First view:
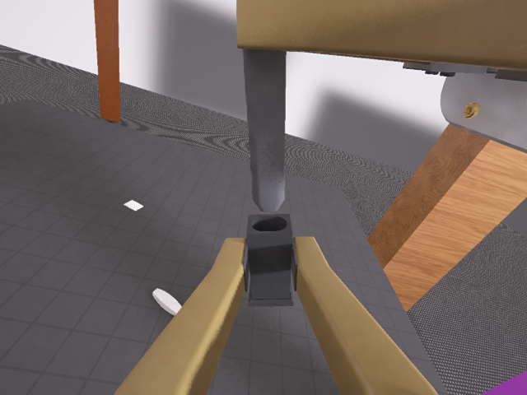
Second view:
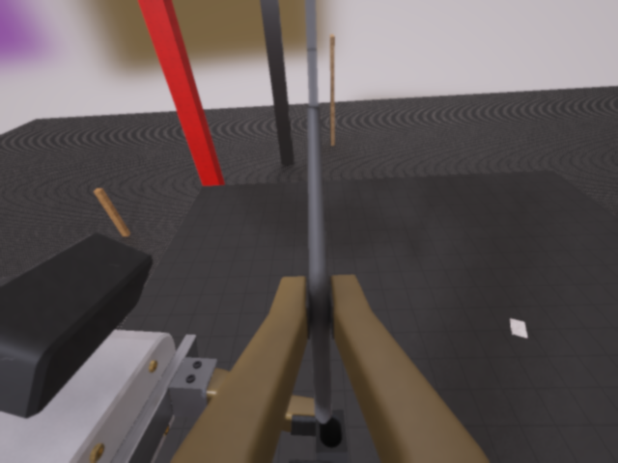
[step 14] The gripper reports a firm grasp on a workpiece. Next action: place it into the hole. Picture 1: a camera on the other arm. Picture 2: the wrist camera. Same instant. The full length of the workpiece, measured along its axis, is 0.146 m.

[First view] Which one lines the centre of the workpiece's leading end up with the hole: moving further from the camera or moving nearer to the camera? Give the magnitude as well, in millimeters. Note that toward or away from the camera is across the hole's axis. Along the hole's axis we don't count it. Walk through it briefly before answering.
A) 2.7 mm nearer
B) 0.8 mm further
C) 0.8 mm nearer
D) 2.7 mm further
The first view: leading end at (268, 208), hole at (269, 223)
The second view: leading end at (323, 415), hole at (330, 429)
Let g be the gap along the axis, d the offset away from the first view's camera, and s the offset to the right in the first view
s ≈ 0.0 mm
In the first view it looks 5.1 mm out along the axis: 0.79 g + 0.61 d = 5.1
In the second view it looks -2.7 mm across the axis (right is positive): 1.0 d + 0.03 s = -2.7
Solving: g = 8.5 mm, d = -2.7 mm
So: D
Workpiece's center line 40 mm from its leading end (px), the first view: (265, 78)
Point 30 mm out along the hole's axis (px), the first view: (267, 145)
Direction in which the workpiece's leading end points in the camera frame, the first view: [0.03, 0.86, 0.51]
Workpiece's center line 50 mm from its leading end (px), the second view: (319, 307)
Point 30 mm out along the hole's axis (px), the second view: (329, 374)
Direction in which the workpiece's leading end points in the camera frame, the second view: [0.04, 0.93, 0.37]
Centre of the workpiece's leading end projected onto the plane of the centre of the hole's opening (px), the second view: (323, 429)
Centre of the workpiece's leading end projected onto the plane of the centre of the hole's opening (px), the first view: (269, 228)
